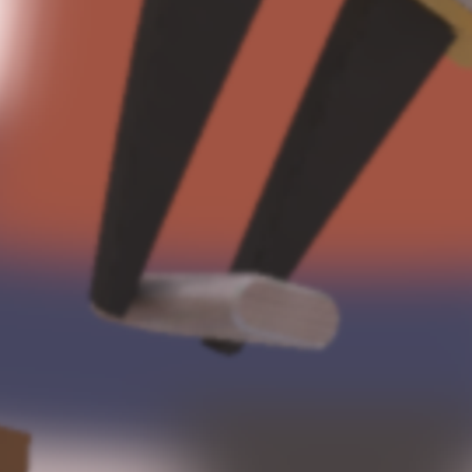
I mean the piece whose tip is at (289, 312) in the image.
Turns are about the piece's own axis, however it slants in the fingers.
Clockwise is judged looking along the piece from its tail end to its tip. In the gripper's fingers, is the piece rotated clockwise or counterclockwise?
Clockwise

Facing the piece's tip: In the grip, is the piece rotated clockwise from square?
No

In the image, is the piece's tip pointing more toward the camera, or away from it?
Toward

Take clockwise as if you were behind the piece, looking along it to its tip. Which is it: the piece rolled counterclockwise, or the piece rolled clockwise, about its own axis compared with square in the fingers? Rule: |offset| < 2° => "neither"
Clockwise
